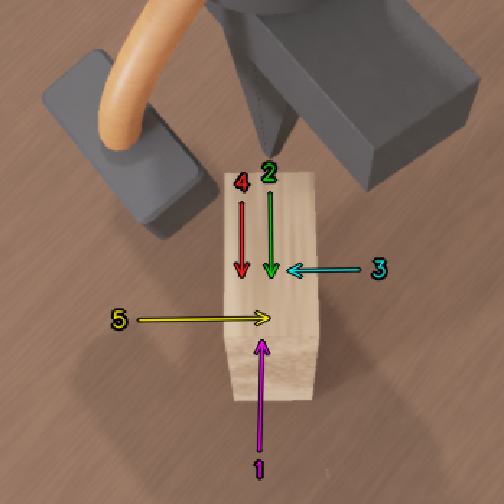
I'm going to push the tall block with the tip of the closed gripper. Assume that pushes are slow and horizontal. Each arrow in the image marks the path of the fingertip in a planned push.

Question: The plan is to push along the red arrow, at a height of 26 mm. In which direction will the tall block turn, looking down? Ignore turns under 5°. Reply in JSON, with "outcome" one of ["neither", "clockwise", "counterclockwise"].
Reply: {"outcome": "counterclockwise"}
